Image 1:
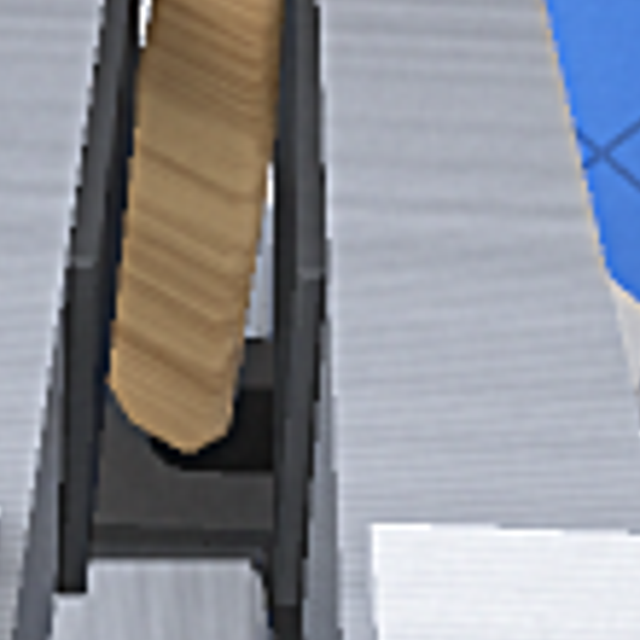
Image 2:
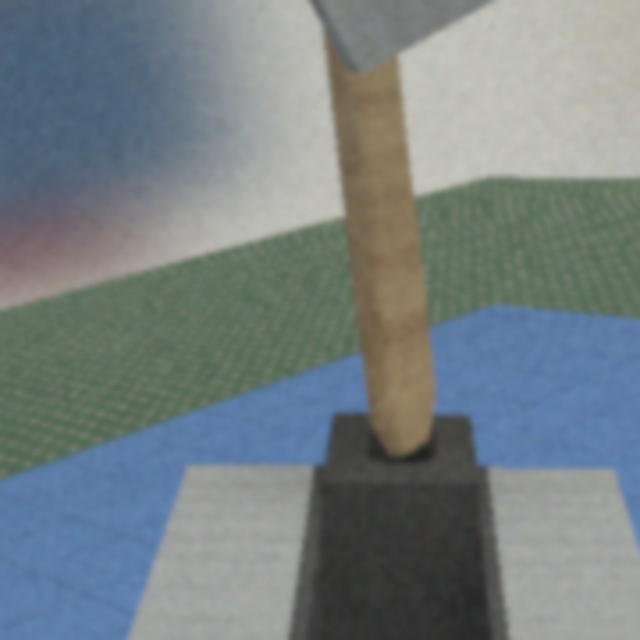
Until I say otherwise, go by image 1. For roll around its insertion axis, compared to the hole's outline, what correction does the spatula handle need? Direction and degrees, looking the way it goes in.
Counterclockwise 28°
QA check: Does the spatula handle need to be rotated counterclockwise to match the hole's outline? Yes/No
Yes
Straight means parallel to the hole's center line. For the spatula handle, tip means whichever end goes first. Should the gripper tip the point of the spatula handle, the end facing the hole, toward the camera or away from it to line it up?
Away from it
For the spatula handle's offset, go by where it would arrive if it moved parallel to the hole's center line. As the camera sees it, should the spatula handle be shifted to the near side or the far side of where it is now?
the far side
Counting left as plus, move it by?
-5.4 mm
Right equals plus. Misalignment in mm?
-5.4 mm
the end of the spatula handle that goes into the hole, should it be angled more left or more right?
right
